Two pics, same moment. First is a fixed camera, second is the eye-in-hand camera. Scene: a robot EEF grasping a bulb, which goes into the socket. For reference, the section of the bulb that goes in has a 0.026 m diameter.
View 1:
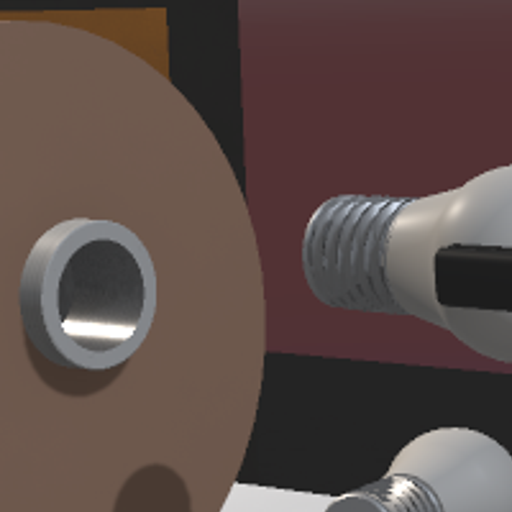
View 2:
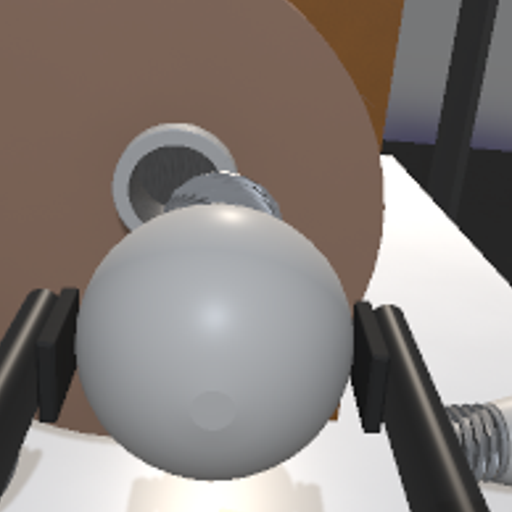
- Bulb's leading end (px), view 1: (339, 251)
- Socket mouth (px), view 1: (101, 295)
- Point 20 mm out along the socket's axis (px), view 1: (158, 300)
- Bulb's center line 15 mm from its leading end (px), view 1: (389, 255)
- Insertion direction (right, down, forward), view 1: [-0.77, -0.08, 0.63]
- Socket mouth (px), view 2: (176, 191)
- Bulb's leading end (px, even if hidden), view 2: (221, 229)
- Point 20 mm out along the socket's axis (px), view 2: (171, 213)
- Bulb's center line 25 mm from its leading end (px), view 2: (219, 273)
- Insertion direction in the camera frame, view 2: [-0.06, -0.37, 0.93]
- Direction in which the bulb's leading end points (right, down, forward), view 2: [-0.06, -0.37, 0.93]
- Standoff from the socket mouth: 66.3 mm
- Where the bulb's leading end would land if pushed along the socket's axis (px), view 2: (225, 153)
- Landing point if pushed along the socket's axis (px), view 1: (139, 238)

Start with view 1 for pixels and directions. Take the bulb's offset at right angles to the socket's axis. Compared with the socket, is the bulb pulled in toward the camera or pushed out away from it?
Pushed out

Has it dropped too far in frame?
No

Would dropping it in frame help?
Yes

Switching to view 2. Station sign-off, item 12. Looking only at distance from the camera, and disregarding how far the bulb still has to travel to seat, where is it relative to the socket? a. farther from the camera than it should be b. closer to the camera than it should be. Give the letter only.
b

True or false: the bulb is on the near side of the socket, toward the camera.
True
